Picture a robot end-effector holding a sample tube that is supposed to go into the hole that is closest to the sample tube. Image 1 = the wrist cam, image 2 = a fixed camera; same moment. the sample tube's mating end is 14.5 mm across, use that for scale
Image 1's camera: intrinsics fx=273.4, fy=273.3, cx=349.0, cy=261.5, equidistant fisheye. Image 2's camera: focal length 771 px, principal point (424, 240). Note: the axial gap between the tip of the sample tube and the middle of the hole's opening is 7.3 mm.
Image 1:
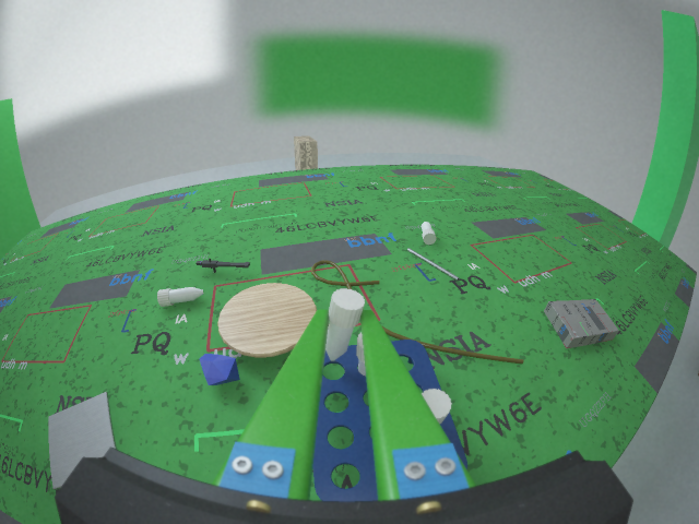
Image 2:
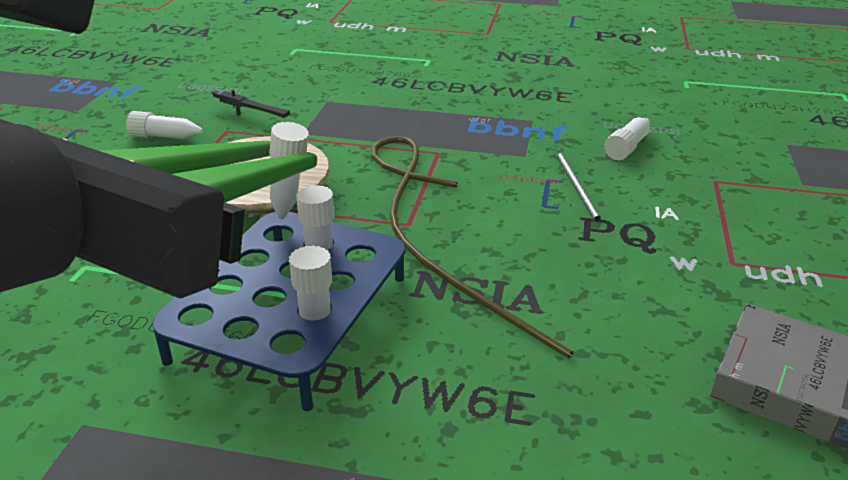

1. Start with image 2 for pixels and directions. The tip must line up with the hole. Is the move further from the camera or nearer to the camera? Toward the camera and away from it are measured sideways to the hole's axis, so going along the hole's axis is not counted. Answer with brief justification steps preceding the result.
Image 2: tip at (281, 217), hole at (278, 233)
Image 1: tip at (332, 358), hole at (333, 370)
Let g be the gap along the axis, d the offset away from image 2's camera, and s the offset to the right in image 2
s ≈ 2.4 mm
In image 2 it looks 8.1 mm out along the axis: 0.84 g + 0.55 d = 8.1
In image 1 it looks -0.2 mm across the axis (right is positive): -0.6 d + 0.8 s = -0.2
Solving: g = 7.3 mm, d = 3.5 mm
=> Nearer
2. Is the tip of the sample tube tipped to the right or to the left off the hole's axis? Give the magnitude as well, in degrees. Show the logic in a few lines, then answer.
Tip at (281, 217)
50 mm back along its center line: (289, 135)
If it were straight, that would be at (271, 131)
The difference has a component of 17.8 px to the right
At about 2.07 px/mm, that's 17.8 / 2.07 = 8.6 mm
Its top leans asin(8.6 / 50) = 10° that way, so its tip points to the left
=> Left, 10°
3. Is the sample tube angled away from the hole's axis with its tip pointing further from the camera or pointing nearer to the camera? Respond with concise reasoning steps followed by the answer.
If it were straight, the sample tube would be seen about 58° from end-on
It's seen about 54° from end-on
Its top leans 58 - 54 = 4° nearer to the camera, so its tip points further from the camera
=> Further
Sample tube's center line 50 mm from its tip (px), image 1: (347, 302)
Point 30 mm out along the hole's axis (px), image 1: (332, 342)
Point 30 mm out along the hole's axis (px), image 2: (272, 183)
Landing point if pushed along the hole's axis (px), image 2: (282, 228)
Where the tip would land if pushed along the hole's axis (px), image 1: (332, 365)
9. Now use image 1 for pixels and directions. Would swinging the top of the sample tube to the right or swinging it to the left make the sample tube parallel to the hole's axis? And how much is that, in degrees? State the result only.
Left, 11°
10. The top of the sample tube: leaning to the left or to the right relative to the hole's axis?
Right
